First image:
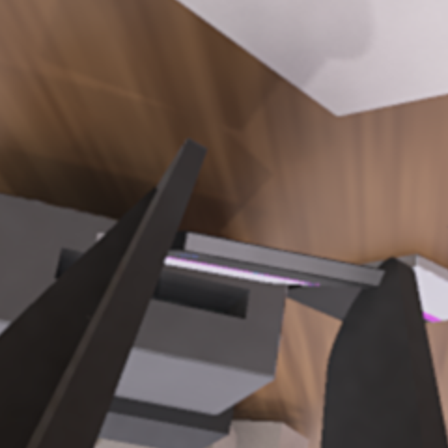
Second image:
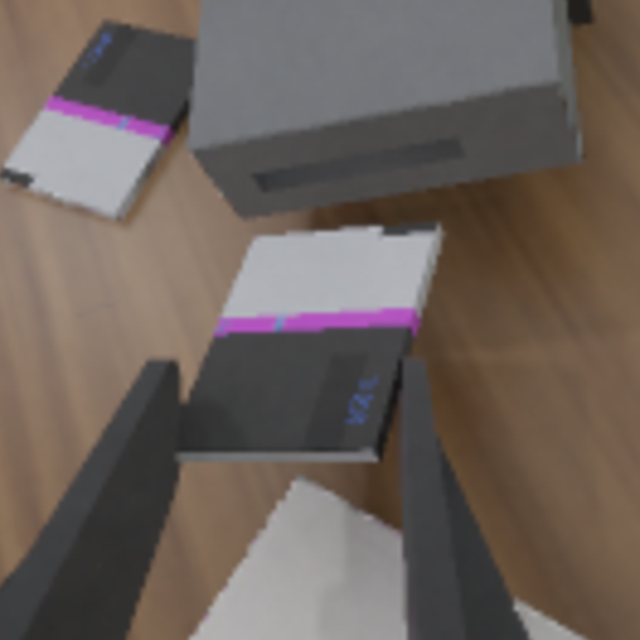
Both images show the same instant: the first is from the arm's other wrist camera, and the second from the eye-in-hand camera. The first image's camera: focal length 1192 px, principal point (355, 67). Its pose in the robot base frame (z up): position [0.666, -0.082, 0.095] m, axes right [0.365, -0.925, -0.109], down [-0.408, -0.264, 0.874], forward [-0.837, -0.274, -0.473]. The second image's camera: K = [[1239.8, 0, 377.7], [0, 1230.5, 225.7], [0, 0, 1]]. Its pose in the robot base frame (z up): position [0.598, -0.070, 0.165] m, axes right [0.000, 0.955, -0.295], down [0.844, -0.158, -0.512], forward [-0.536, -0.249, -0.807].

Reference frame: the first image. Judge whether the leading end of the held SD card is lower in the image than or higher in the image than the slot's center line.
Higher
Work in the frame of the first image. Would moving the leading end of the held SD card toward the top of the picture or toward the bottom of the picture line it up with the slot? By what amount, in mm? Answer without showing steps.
Down, 1.2 mm
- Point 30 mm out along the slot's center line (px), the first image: (214, 216)
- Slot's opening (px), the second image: (357, 165)
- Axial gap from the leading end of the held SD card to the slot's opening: 8.7 mm
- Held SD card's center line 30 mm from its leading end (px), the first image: (283, 261)
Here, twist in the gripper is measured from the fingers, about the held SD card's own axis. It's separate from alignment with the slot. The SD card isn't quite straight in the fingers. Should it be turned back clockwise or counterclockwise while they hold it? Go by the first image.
It should be turned back clockwise, 20 degrees.
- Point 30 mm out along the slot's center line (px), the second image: (354, 390)
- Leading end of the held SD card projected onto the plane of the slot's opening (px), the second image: (347, 174)
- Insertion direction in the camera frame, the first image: [-0.36, 0.41, 0.84]
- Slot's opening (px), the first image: (155, 284)
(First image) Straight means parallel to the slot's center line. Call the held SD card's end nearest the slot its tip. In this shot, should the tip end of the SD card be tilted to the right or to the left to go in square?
It should be tilted to the right.
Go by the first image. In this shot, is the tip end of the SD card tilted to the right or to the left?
It's tilted to the left.
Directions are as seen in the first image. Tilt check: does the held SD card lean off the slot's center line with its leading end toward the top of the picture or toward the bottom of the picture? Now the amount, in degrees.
Up, 15°
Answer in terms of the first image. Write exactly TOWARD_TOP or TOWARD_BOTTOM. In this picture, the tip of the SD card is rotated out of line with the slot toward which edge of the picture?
TOWARD_TOP
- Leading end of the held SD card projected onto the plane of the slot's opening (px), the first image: (169, 276)
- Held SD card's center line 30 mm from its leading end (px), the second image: (275, 440)
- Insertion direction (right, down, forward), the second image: [0.00, -0.84, 0.54]
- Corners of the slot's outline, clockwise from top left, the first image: (61, 247), (250, 289), (245, 319), (54, 278)
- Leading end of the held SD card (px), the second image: (346, 234)
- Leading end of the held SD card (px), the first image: (185, 258)
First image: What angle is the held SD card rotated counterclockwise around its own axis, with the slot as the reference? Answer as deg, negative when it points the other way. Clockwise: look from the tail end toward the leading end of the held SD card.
+4
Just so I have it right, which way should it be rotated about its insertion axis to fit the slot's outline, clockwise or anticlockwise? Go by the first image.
Clockwise
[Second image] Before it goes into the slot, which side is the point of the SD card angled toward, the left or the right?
It's angled toward the right.
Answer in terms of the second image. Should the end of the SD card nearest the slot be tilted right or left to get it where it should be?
left
